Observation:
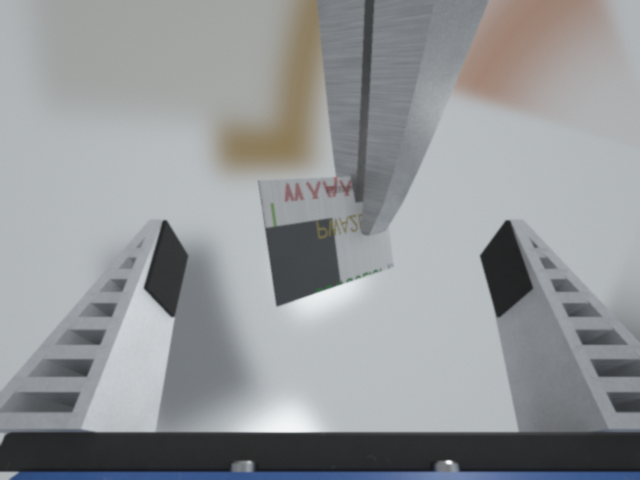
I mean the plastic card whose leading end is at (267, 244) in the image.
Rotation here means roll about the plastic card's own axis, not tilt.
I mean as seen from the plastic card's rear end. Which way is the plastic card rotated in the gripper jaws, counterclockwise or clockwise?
Clockwise

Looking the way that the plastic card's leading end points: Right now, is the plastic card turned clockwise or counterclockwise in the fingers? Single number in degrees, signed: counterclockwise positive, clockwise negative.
-19.0

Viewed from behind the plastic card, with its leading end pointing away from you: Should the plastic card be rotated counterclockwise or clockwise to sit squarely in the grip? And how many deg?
Counterclockwise, 19.0°

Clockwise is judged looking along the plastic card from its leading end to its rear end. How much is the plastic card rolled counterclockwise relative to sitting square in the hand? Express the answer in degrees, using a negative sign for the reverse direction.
19.0
